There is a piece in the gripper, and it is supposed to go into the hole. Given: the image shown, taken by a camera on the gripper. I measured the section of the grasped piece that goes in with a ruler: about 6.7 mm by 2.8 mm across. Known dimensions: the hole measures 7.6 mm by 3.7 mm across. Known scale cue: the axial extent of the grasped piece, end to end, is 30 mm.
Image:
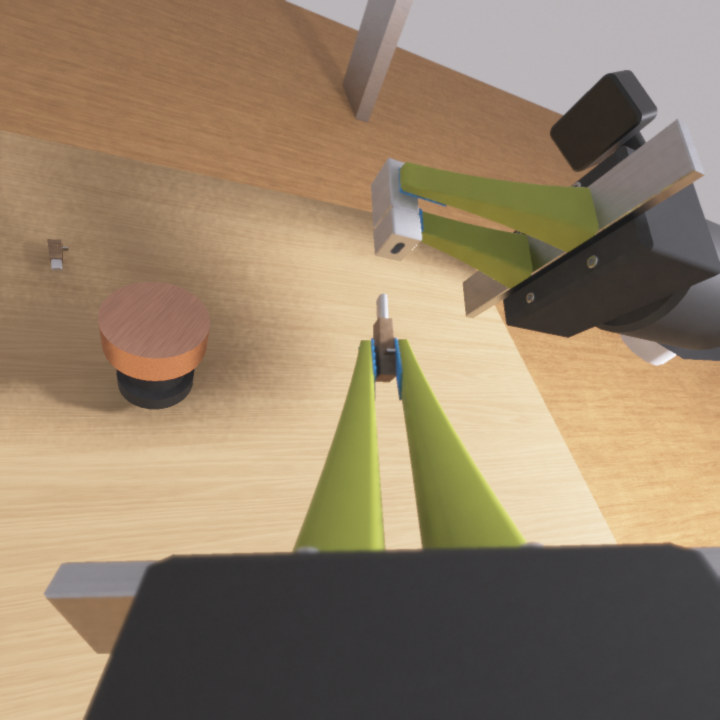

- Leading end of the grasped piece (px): (381, 297)
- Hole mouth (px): (397, 248)
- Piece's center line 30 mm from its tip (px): (385, 377)
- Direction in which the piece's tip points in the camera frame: [-0.02, -0.95, 0.31]
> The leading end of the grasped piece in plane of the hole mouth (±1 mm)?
No
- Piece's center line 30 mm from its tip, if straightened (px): (385, 377)
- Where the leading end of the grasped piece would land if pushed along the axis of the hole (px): (378, 251)
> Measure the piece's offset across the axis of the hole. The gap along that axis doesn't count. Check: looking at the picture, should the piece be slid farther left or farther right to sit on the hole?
Farther right
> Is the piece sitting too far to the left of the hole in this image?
Yes
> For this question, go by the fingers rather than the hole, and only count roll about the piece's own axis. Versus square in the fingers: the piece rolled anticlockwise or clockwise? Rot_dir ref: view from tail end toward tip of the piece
Clockwise
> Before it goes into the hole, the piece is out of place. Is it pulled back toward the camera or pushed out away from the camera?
Pushed out
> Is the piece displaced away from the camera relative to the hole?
Yes
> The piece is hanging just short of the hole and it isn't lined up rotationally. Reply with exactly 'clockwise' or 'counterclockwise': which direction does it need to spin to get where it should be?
clockwise
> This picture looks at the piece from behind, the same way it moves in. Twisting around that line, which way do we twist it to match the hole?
Clockwise.
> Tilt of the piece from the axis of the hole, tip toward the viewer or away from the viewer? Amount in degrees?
0°
